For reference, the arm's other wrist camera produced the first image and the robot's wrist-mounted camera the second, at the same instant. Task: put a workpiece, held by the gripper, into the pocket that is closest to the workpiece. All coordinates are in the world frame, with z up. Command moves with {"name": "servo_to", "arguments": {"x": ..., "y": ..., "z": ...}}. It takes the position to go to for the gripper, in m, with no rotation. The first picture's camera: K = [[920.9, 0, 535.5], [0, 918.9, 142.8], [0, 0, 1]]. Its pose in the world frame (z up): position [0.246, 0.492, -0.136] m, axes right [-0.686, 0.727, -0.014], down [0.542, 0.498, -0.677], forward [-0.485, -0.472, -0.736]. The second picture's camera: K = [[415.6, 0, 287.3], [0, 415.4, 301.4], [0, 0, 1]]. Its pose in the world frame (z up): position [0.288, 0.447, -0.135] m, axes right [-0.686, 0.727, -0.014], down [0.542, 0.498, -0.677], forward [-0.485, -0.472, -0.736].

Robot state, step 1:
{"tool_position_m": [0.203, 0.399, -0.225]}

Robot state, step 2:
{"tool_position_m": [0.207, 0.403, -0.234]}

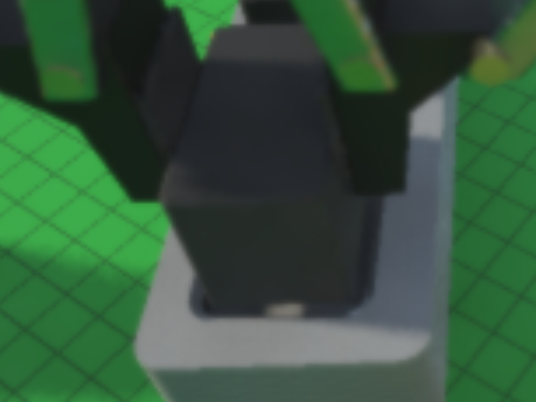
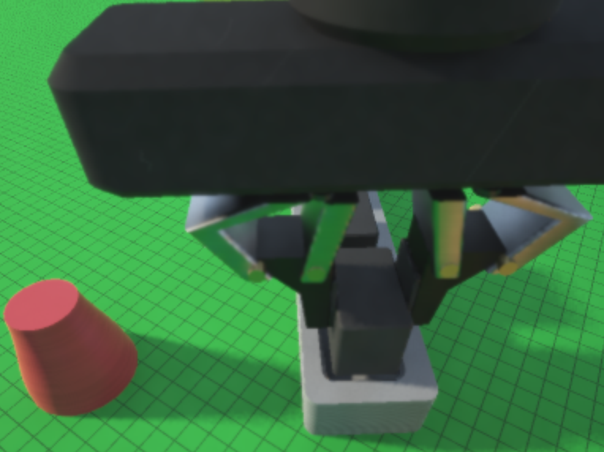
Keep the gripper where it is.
{"name": "servo_to", "arguments": {"x": 0.207, "y": 0.403, "z": -0.234}}
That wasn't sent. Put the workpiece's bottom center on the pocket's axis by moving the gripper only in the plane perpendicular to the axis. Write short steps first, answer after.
Now at [0.207, 0.403, -0.234]
Move by [-0.001, -0.001, 0.000]
x: 0.207 - 0.001 = 0.206
y: 0.403 - 0.001 = 0.402
z: -0.234 + 0.000 = -0.234
Final answer: {"name": "servo_to", "arguments": {"x": 0.206, "y": 0.402, "z": -0.234}}
